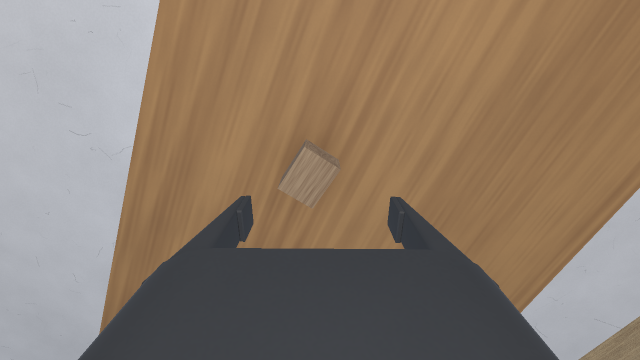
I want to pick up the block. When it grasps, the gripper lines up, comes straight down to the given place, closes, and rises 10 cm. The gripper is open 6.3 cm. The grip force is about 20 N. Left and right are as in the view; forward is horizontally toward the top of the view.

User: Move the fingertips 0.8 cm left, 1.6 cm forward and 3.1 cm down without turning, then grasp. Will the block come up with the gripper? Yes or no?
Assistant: Yes

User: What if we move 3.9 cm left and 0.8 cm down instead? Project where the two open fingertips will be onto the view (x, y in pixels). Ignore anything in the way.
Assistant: [177, 201] and [304, 202]
